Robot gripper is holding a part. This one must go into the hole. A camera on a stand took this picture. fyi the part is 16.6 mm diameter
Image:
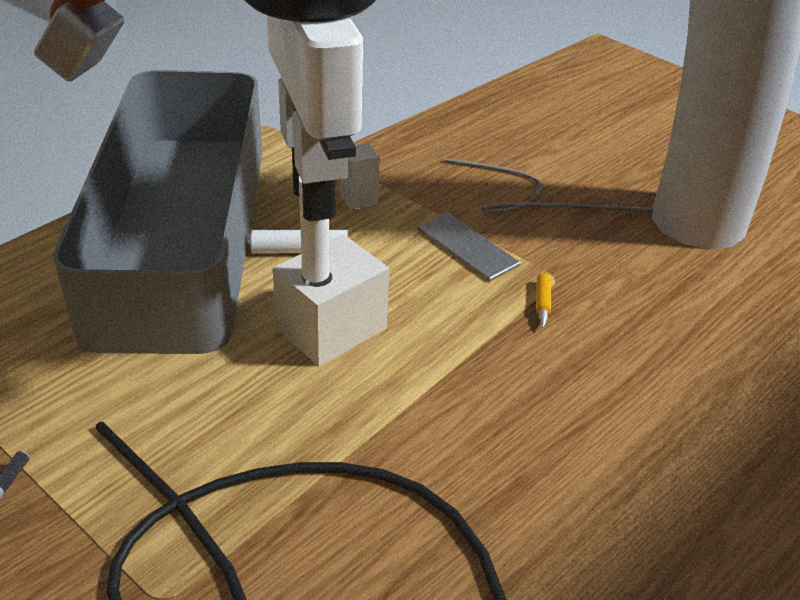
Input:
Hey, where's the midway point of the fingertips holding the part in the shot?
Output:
[314, 205]
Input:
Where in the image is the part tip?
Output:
[315, 274]
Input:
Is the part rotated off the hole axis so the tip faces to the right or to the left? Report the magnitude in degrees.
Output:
0.0°
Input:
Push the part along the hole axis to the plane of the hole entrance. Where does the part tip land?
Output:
[315, 277]
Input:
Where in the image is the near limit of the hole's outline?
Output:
[317, 286]
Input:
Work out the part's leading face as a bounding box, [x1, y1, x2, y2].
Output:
[303, 267, 327, 282]
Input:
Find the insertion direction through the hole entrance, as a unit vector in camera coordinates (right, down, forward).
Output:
[-0.04, 0.76, 0.65]
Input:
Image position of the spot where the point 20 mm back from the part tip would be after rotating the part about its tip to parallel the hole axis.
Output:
[315, 248]
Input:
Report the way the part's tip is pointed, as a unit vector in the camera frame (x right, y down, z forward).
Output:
[-0.04, 0.76, 0.65]
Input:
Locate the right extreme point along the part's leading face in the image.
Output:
[327, 274]
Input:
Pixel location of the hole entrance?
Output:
[317, 277]
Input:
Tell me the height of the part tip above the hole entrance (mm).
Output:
2.2 mm
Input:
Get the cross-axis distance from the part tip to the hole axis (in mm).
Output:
1.0 mm
